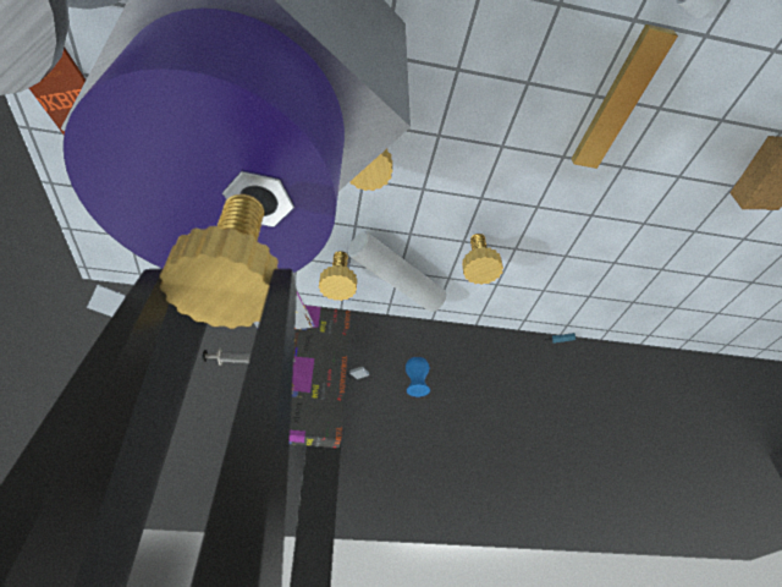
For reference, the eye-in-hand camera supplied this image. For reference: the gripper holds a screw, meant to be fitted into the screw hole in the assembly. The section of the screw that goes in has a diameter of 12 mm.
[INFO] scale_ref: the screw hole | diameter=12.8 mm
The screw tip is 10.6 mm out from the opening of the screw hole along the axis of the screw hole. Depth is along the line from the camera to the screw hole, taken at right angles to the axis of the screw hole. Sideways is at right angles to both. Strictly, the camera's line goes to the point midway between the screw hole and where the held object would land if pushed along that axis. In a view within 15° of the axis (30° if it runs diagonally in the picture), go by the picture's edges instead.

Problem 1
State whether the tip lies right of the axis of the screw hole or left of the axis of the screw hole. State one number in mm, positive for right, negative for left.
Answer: -3.3
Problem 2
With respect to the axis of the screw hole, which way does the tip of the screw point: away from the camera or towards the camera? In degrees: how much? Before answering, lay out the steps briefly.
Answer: Tip at (245, 208)
30 mm back along its center line: (222, 280)
If it were straight, that would be at (222, 280)
The difference has a component of 0.0 px towards the camera
At about 2.42 px/mm, that's 0.0 / 2.42 = 0.0 mm
Its rear end leans asin(0.0 / 30) = 0° that way
=> 0°
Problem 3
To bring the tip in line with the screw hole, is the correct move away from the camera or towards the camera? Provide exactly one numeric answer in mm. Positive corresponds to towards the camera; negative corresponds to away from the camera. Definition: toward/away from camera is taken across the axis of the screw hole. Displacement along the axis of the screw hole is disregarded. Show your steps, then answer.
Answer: Tip at (245, 208), screw hole at (258, 201)
Gap along the axis ≈ 10.6 mm
Pushed straight in, it lands at (251, 187)
Its miss has a component of 10.8 px towards the camera
Scale that way ≈ 2.38 px/mm
Offset = 10.8 / 2.38 = 4.5 mm
=> -4.5
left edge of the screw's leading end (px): (226, 202)
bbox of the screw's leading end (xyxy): [225, 193, 264, 223]
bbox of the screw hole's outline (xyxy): [238, 185, 278, 216]
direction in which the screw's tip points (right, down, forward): [0.00, -0.75, 0.66]
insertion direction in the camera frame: [0.00, -0.75, 0.66]
